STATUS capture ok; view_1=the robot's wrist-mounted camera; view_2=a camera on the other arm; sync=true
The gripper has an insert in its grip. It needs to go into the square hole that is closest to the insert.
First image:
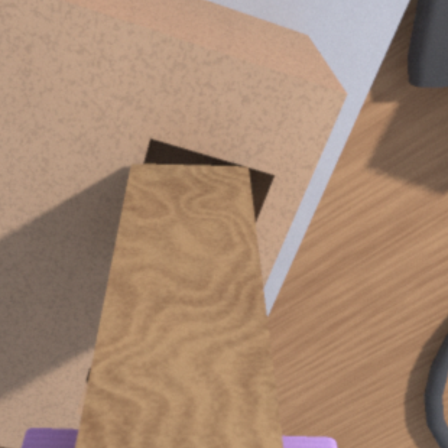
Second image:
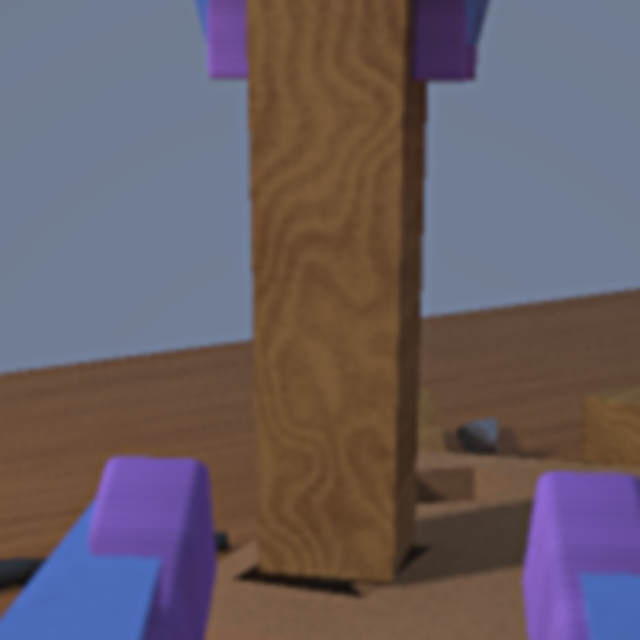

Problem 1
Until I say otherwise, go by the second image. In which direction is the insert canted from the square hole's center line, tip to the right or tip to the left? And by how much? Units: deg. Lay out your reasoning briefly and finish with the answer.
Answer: Tip at [339, 556]
50 mm back along its center line: [340, 293]
If it were straight, that would be at [321, 292]
The difference has a component of 18.9 px to the right
At about 5.64 px/mm, that's 18.9 / 5.64 = 3.4 mm
Its back end leans asin(3.4 / 50) = 4° that way, so its tip points to the left
Final answer: 4 degrees left
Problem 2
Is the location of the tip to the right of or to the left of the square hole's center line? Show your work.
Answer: Tip at [339, 556], square hole at [333, 562]
Gap along the axis ≈ 1.4 mm
Pushed straight in, it lands at [340, 563]
Its miss has a component of 6.3 px to the right
Scale that way ≈ 5.19 px/mm
Offset = 6.3 / 5.19 = 1.2 mm
Final answer: right
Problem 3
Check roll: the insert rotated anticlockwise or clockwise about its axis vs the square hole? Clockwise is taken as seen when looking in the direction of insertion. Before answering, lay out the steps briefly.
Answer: Across its tip, its midline runs from [282, 551] to [398, 562]
Matched to the square hole, that would run from [289, 546] to [392, 568]
So it's rolled about 16° anticlockwise
Final answer: anticlockwise
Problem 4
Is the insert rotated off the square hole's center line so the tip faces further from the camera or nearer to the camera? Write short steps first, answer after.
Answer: If it were straight, the insert would be seen about 70° from end-on
It's seen about 68° from end-on
Its back end leans 70 - 68 = 2° nearer to the camera, so its tip points further from the camera
Final answer: further
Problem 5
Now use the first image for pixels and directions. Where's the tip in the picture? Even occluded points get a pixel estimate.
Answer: [187, 220]
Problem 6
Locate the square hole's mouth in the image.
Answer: [193, 218]
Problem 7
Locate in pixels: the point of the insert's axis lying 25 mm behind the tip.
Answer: [185, 270]
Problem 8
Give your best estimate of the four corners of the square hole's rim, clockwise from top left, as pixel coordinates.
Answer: [150, 138], [275, 175], [230, 288], [116, 258]
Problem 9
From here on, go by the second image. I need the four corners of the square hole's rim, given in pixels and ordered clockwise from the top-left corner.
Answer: [231, 579], [307, 532], [432, 546], [365, 598]
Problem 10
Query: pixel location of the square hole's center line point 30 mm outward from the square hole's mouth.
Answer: [323, 409]
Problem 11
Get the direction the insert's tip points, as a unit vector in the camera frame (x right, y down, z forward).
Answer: [-0.01, 0.93, 0.37]
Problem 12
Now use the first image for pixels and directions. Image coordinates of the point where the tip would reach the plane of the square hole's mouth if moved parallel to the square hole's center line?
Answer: [187, 217]
